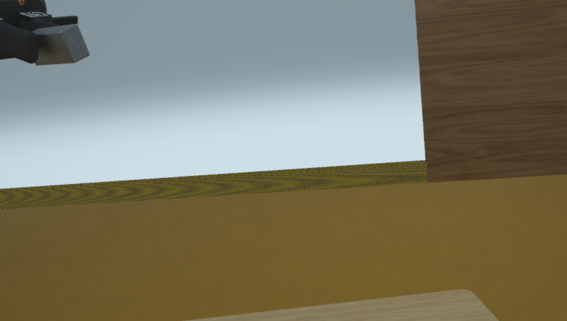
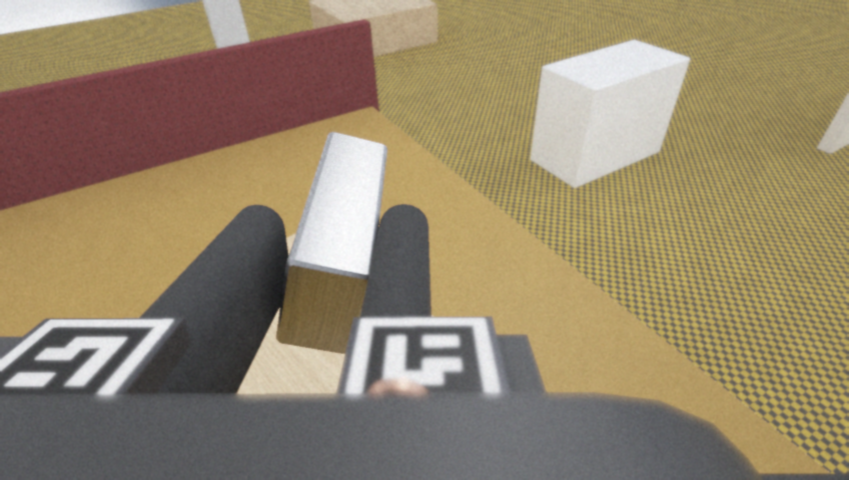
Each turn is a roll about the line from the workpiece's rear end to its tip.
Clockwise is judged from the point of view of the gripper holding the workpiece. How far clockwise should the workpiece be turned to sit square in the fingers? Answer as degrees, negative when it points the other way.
-16.3
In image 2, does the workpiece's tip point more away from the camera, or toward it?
Away
